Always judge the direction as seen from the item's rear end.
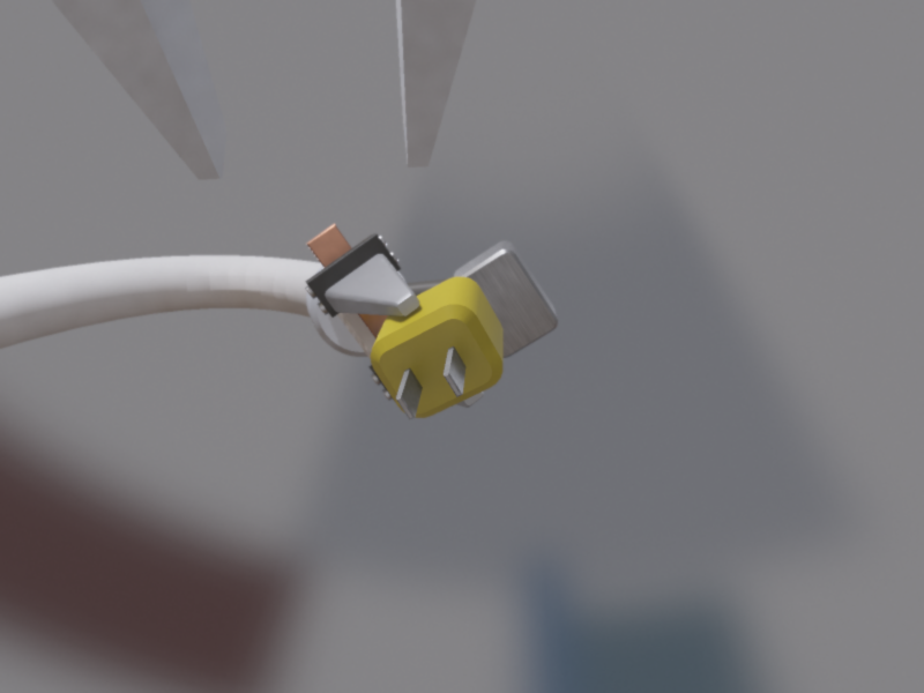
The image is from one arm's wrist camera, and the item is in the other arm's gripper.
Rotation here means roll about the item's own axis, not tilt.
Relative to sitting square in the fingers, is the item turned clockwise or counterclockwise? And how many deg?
counterclockwise, 5°
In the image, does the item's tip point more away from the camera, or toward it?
toward
